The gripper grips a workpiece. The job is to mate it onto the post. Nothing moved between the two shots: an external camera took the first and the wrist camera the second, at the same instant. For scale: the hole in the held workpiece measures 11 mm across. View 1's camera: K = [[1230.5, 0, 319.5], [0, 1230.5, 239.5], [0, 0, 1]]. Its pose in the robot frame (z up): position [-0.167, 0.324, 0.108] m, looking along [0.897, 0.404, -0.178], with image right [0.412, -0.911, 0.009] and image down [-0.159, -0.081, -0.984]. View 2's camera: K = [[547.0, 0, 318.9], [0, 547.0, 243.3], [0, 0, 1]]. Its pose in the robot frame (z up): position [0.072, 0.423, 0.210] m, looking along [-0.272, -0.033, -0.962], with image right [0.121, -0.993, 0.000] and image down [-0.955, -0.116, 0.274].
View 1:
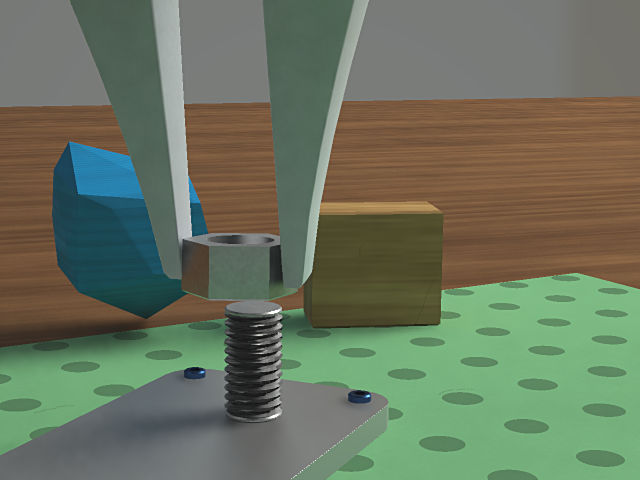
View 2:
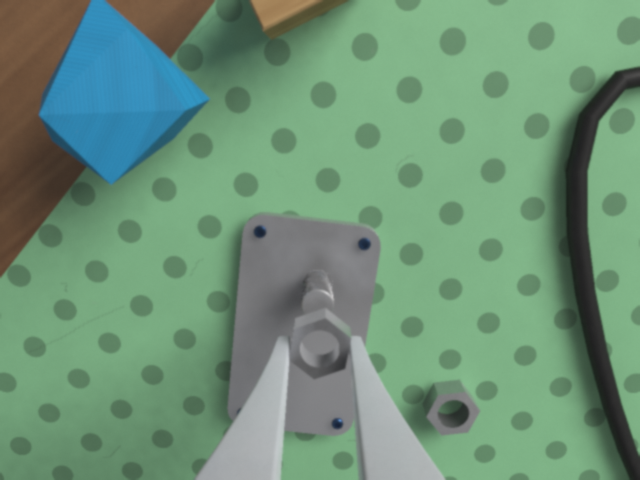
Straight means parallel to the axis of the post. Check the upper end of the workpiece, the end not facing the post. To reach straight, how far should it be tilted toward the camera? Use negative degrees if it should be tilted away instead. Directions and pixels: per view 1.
3°
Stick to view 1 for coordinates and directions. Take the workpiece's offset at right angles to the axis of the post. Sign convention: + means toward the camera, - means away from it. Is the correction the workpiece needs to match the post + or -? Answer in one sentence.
The correction is -.
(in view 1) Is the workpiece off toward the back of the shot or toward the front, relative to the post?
Toward the front
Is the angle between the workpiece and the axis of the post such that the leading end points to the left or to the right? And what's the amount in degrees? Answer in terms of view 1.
1° left
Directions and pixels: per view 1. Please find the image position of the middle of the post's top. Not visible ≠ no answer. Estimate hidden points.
(253, 306)
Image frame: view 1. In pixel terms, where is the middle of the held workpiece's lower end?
(239, 292)
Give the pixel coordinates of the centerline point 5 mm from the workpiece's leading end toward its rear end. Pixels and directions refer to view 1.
(240, 261)
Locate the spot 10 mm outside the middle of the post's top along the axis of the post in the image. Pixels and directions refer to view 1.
(253, 248)
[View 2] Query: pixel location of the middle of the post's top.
(317, 305)
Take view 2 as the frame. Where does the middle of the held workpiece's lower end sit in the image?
(319, 337)
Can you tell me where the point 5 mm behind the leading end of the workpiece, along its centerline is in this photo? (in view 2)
(319, 344)
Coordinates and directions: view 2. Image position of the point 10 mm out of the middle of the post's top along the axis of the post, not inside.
(317, 319)
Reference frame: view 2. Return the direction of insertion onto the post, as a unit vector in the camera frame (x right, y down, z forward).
[0.00, -0.27, 0.96]
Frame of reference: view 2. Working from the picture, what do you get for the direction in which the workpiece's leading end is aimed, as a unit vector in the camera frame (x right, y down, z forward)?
[0.00, -0.23, 0.97]
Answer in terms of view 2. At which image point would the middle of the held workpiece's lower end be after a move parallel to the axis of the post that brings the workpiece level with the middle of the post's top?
(319, 330)
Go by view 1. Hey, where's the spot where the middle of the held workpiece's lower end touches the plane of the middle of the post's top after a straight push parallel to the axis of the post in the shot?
(239, 318)
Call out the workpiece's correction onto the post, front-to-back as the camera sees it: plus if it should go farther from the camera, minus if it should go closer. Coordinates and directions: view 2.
-8.1 mm
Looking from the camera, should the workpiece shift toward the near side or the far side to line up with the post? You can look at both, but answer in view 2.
Near side
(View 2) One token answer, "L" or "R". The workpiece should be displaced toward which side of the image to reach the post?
L
